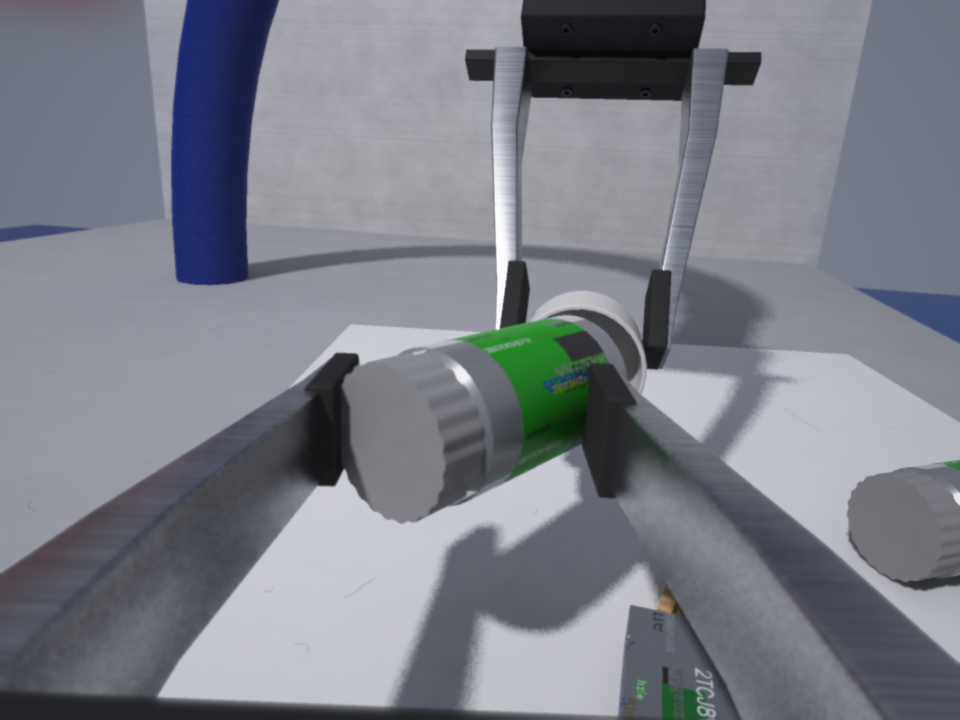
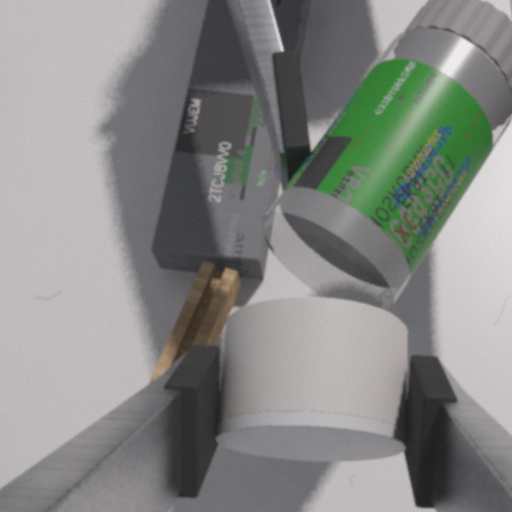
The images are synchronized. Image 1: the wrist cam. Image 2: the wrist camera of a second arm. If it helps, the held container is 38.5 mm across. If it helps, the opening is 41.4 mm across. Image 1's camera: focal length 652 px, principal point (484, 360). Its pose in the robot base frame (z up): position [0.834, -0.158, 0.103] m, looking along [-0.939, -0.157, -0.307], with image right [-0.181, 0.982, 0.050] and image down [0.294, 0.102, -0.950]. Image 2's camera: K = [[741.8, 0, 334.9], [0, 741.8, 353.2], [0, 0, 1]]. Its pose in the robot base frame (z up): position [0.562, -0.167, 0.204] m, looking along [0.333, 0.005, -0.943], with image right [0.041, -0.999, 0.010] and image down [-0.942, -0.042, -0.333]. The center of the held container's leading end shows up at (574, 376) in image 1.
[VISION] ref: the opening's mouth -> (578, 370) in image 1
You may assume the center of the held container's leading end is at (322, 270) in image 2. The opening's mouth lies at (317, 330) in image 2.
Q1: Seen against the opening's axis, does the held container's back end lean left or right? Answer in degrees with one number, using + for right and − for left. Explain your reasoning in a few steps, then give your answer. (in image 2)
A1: Leading end at (322, 270)
50 mm back along its center line: (423, 123)
If it were straight, that would be at (331, 98)
The difference has a component of 92.9 px right
At about 3.76 px/mm, that's 92.9 / 3.76 = 24.7 mm
Its back end leans asin(24.7 / 50) = 30° that way, so its leading end points left
=> 30
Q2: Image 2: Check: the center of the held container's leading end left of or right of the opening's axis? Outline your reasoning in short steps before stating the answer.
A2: Leading end at (322, 270), opening at (317, 330)
Gap along the axis ≈ 14.7 mm
Pushed straight in, it lands at (319, 327)
Its miss has a component of 2.7 px right
Scale that way ≈ 4.12 px/mm
Offset = 2.7 / 4.12 = 0.7 mm
=> Right
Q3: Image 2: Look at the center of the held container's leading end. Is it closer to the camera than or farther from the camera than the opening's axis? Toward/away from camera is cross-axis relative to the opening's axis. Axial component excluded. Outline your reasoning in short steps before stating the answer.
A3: Image 2: leading end at (322, 270), opening at (317, 330)
Image 1: leading end at (574, 376), opening at (578, 370)
Let g be the gap along the axis, d the offset away from image 2's camera, and s the offset to the right in image 2
s ≈ 0.7 mm
In image 2 it looks 14.7 mm out along the axis: 0.94 g - 0.33 d = 14.7
In image 1 it looks 2.0 mm out along the axis: 0.28 g + 0.96 d + 0.08 s = 2.0
Solving: g = 14.8 mm, d = -2.3 mm
=> Closer
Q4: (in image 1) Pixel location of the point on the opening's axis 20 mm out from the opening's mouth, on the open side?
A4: (575, 389)
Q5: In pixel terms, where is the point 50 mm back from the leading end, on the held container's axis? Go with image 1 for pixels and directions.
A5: (466, 414)
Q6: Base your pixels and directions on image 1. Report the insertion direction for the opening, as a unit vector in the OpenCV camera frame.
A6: [0.18, -0.26, 0.95]
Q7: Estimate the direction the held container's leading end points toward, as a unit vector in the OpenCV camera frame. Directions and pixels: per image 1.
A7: [0.64, -0.17, 0.75]
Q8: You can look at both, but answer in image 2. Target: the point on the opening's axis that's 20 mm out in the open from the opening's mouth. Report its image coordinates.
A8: (320, 255)
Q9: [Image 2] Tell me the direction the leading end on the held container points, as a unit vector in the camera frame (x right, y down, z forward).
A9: [-0.53, 0.81, -0.25]
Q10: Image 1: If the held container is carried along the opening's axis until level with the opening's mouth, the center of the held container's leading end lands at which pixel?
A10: (576, 364)
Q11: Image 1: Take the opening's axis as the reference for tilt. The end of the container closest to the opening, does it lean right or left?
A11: It leans right.
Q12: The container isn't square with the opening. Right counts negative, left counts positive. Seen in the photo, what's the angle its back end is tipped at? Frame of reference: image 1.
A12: 30°
